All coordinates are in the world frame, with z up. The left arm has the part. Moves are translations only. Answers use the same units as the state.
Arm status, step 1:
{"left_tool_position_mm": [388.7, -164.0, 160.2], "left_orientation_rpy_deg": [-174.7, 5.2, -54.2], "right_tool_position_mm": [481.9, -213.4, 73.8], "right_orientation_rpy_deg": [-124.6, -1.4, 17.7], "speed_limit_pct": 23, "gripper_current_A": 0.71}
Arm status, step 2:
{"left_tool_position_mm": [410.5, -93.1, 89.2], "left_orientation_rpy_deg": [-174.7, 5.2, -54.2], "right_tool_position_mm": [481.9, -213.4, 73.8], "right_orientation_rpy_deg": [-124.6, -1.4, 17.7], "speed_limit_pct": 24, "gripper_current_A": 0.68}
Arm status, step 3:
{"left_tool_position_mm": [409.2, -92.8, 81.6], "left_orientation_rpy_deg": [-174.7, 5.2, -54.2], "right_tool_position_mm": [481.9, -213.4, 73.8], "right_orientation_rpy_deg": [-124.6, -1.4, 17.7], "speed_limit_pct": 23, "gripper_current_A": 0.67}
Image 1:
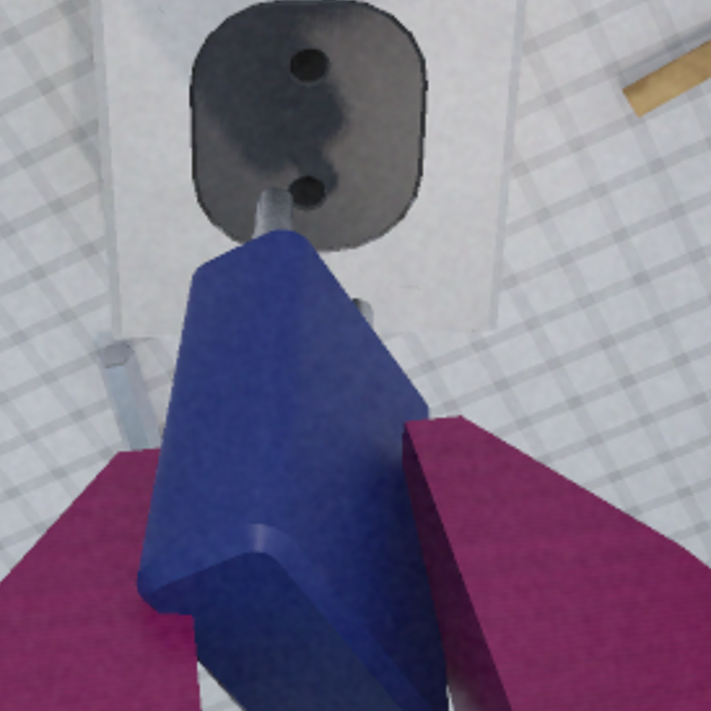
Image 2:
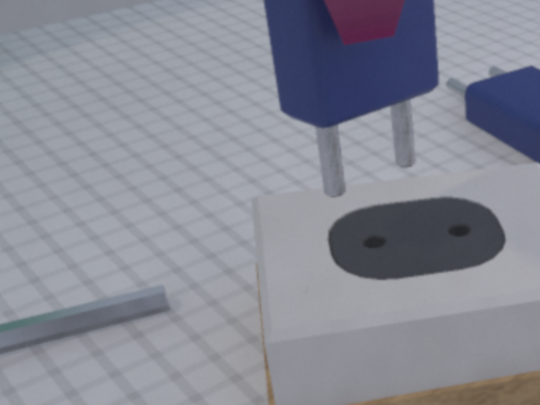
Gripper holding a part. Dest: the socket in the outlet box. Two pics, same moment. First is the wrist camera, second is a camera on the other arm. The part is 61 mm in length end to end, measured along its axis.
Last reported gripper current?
0.67 A
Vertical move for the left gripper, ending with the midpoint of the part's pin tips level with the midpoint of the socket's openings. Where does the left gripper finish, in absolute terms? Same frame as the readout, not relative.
[409.2, -92.8, 66.1]
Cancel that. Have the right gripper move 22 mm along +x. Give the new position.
[503.9, -213.4, 73.8]
